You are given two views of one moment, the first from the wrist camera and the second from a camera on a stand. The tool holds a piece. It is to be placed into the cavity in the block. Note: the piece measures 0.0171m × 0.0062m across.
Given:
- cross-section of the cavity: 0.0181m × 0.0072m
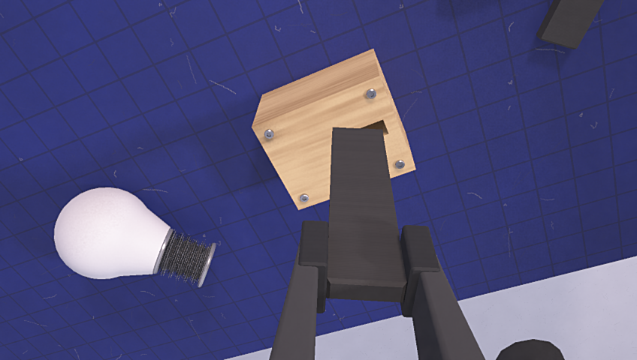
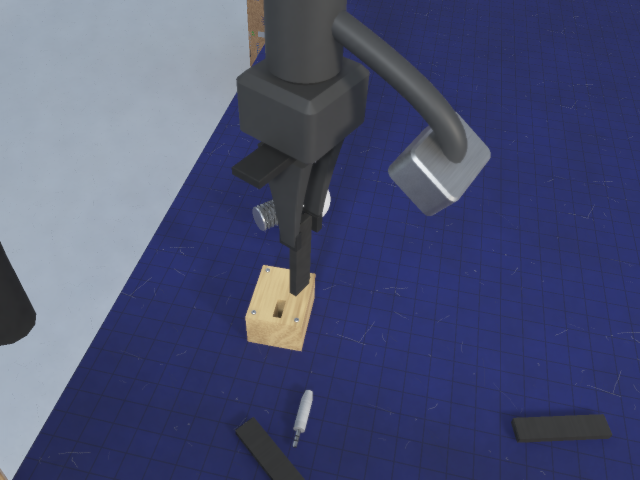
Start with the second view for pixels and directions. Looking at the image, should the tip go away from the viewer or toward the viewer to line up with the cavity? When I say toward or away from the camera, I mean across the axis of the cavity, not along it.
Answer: away
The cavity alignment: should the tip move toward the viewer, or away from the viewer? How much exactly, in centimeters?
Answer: away, 0.50 cm
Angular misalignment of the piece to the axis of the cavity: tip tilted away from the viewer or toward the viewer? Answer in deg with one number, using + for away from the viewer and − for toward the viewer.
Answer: -0.9
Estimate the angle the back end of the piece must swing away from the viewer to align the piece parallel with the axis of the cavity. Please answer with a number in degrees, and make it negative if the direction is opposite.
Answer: -0.9
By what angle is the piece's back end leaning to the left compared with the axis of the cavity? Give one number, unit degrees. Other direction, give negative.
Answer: -0.1
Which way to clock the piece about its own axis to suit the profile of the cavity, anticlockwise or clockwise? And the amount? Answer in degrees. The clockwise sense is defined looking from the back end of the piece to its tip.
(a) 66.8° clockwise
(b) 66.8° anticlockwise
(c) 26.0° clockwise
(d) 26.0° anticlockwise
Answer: d
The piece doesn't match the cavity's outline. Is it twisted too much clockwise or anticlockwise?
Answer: clockwise
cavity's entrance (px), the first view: (365, 134)
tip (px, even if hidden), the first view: (356, 135)
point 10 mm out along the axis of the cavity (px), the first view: (367, 145)
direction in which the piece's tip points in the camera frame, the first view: [0.04, -0.54, 0.84]
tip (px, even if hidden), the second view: (299, 288)
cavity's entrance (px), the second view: (279, 308)
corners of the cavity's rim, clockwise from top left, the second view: (277, 299), (286, 300), (281, 318), (272, 316)
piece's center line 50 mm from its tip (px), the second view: (300, 244)
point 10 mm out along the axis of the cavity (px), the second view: (279, 301)
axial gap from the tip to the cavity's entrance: 3.23 cm
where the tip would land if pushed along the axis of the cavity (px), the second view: (299, 313)
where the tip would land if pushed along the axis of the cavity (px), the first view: (353, 98)
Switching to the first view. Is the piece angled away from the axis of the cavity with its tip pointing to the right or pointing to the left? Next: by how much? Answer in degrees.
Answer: right, 0.8°
